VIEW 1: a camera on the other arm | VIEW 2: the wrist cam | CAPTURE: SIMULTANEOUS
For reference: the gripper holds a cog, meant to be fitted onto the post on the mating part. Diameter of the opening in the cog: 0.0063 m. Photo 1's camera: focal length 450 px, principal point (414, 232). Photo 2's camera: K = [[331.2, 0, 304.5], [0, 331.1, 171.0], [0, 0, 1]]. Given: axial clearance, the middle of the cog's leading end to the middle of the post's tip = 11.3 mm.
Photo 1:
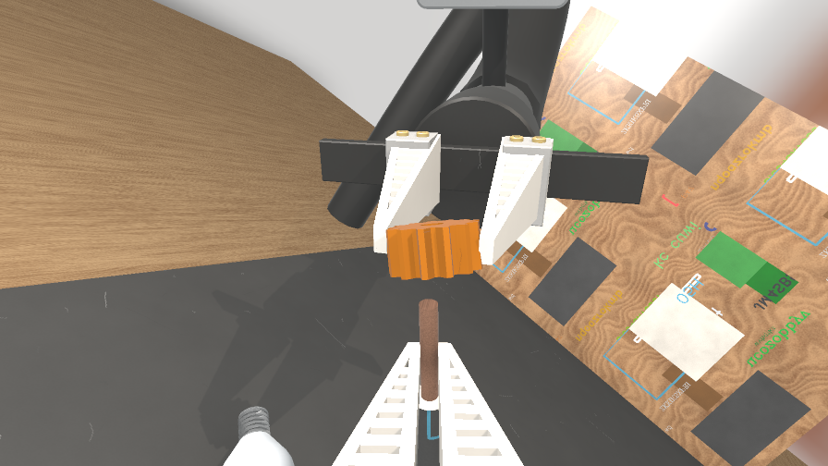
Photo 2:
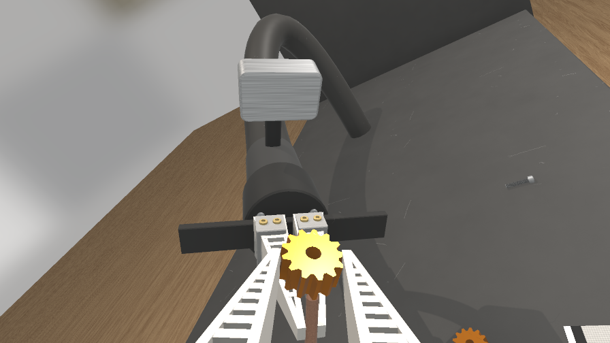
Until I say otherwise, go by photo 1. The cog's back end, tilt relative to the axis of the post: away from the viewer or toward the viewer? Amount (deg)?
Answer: away, 19°
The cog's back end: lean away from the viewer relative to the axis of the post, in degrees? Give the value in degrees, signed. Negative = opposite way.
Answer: 19
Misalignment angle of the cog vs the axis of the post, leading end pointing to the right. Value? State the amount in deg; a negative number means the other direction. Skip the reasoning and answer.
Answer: 5
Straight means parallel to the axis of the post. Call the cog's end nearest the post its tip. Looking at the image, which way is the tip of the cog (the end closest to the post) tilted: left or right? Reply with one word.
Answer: right
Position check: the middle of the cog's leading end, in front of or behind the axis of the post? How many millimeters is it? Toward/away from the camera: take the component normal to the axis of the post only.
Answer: in front, 0.9 mm
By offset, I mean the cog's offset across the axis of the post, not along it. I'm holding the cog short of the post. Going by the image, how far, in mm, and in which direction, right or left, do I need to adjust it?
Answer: 2.1 mm, left
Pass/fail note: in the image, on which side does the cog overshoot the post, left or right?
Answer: Right
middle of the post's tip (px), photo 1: (428, 304)
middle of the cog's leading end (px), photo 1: (436, 269)
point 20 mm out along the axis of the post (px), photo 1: (427, 239)
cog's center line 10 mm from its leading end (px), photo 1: (432, 232)
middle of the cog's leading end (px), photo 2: (308, 272)
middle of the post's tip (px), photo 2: (312, 296)
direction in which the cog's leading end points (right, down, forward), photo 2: [-0.17, 0.80, 0.57]
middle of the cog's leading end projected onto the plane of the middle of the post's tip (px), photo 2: (307, 295)
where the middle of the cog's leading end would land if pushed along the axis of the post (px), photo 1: (436, 306)
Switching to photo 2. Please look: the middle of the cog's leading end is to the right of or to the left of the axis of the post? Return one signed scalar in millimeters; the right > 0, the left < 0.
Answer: -2.3
